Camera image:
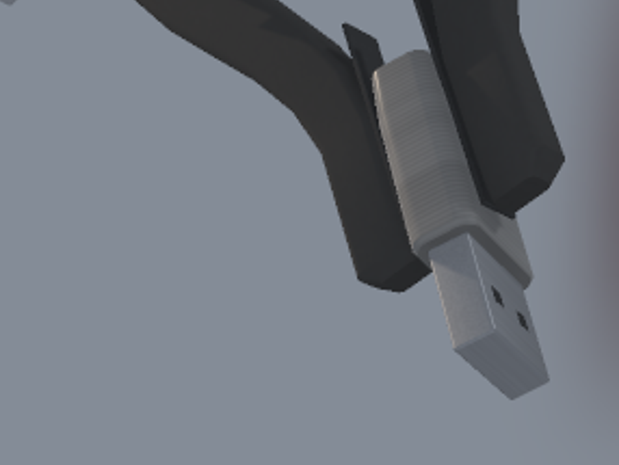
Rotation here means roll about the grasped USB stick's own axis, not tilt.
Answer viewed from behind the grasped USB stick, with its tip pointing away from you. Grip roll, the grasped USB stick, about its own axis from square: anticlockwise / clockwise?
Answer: anticlockwise
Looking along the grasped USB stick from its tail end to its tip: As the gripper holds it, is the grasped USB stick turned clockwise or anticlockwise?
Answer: anticlockwise
